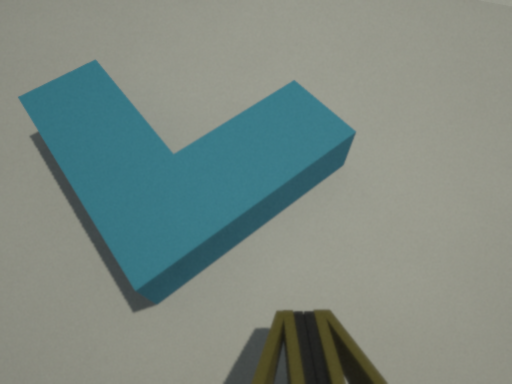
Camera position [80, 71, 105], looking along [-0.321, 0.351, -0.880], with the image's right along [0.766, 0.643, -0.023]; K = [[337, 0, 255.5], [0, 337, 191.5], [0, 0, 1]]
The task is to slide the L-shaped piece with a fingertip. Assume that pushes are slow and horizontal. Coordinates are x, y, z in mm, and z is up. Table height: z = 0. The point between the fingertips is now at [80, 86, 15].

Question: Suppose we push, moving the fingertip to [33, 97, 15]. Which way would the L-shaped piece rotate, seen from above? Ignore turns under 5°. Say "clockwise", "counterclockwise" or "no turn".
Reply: no turn
